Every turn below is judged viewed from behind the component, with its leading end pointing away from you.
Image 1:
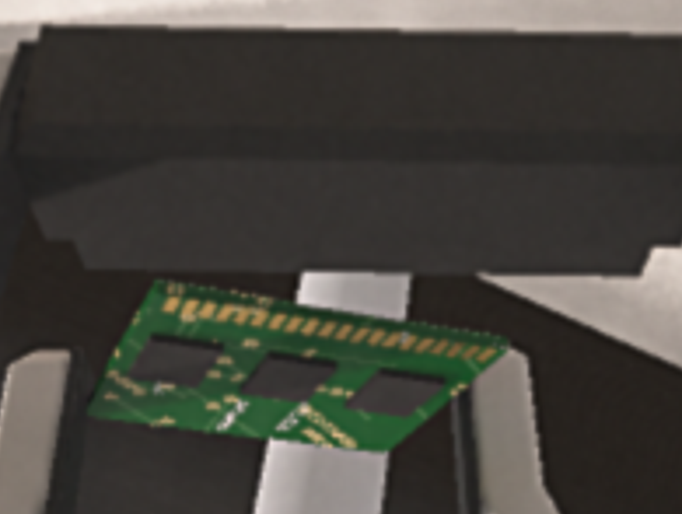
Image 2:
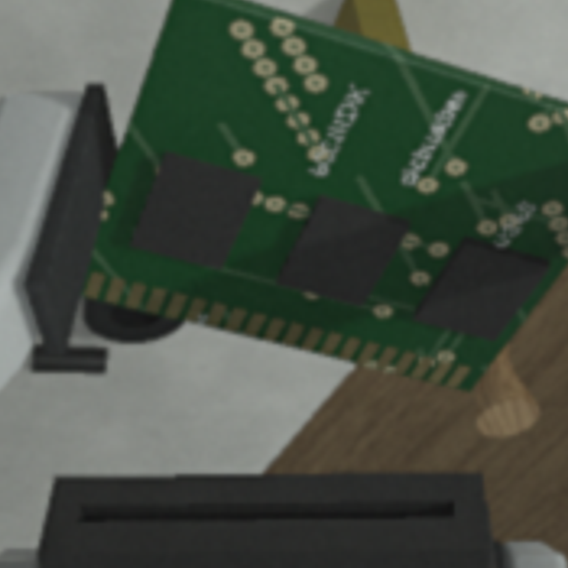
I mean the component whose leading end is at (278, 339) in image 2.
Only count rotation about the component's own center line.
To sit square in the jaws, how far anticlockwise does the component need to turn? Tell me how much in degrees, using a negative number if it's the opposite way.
-1
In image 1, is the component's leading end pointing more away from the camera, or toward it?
toward
